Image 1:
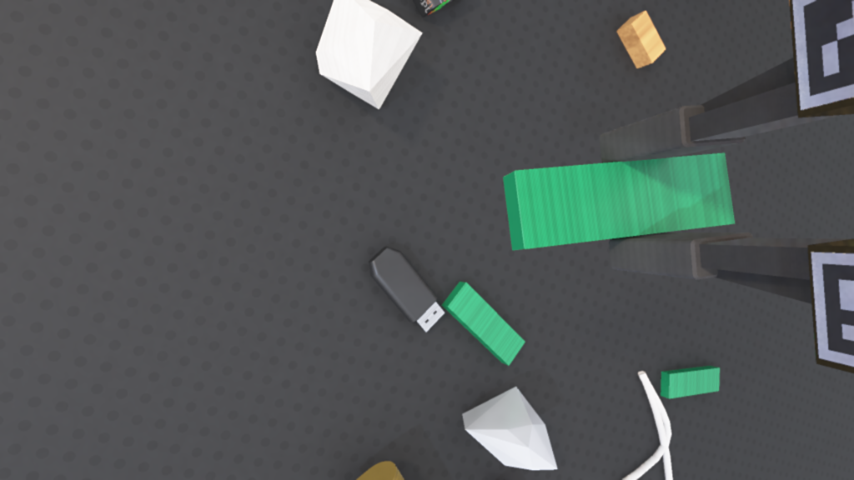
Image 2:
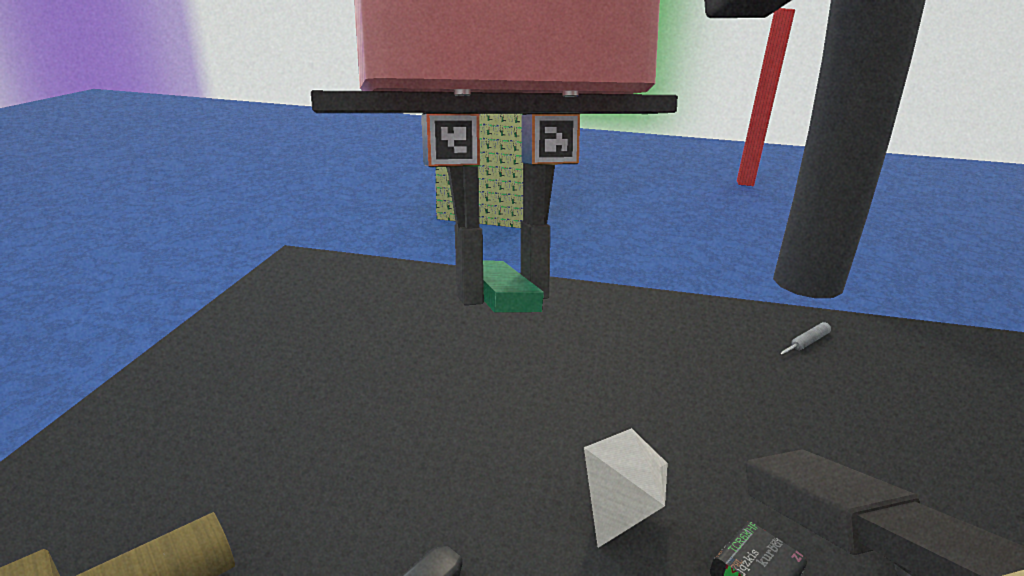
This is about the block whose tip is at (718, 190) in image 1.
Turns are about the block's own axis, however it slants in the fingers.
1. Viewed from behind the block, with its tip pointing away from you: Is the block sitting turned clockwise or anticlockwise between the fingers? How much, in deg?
anticlockwise, 4.5°
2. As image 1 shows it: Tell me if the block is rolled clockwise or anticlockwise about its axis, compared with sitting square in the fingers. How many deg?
anticlockwise, 4.5°
